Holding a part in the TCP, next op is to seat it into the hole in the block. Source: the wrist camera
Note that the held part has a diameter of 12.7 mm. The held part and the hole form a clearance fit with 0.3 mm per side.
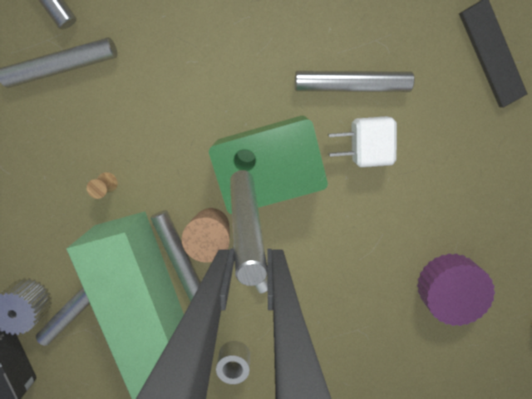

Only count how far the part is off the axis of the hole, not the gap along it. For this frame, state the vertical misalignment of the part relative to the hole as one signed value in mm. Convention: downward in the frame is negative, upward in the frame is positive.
-4.8 mm
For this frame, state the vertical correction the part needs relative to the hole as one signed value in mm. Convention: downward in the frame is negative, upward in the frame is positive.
+4.8 mm
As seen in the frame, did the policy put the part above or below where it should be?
Below
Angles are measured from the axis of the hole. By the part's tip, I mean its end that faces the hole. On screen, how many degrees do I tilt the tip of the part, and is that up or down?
17°, down
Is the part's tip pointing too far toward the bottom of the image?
No
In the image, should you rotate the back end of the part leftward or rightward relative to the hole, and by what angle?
Leftward, 6°
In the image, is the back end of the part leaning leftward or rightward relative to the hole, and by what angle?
Rightward, 6°
